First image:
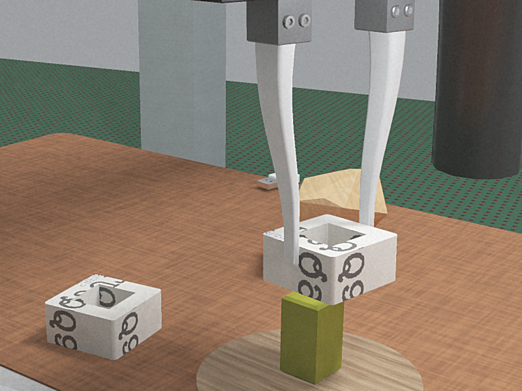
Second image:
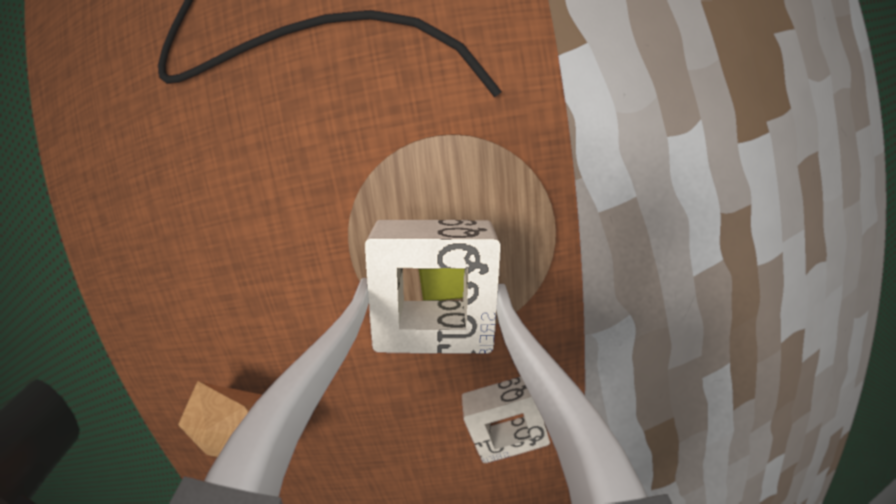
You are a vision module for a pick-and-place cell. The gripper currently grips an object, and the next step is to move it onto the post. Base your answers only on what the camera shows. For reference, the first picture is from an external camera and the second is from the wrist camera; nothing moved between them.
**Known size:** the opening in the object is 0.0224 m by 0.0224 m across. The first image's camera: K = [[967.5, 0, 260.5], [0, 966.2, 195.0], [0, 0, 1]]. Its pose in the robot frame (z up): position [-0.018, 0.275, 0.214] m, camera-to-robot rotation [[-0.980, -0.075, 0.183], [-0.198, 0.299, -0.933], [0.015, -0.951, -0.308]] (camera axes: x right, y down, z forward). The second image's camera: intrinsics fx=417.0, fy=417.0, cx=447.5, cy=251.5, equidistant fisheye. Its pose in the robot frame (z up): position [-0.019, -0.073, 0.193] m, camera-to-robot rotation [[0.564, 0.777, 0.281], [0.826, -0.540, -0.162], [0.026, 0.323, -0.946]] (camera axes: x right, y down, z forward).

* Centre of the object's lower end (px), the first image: (329, 280)
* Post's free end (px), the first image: (313, 294)
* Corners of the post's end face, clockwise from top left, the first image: (285, 295), (309, 283), (340, 294), (317, 306)
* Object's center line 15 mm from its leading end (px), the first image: (329, 246)
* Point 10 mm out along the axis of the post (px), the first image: (313, 273)
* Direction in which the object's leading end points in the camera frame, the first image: [0.00, 0.96, 0.28]
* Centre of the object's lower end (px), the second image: (433, 273)
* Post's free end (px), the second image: (444, 278)
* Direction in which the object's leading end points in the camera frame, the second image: [-0.01, -0.36, 0.93]
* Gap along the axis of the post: 7.3 mm
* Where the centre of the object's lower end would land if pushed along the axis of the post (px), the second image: (433, 266)
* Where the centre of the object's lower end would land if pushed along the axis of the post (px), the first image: (328, 295)
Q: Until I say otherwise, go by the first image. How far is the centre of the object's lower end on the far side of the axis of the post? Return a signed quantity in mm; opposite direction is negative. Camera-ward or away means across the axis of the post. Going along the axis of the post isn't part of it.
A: -0.2
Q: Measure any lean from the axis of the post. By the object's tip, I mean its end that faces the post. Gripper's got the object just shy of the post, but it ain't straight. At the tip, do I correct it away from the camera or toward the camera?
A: Away
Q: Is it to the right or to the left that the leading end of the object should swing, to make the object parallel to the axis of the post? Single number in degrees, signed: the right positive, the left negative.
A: -1
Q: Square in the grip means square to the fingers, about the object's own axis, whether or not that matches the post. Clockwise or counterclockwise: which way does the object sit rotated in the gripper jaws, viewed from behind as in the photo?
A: Counterclockwise
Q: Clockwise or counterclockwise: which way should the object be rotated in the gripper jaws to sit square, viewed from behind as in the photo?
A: Clockwise
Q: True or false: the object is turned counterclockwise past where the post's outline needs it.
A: False
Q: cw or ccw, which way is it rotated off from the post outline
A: cw
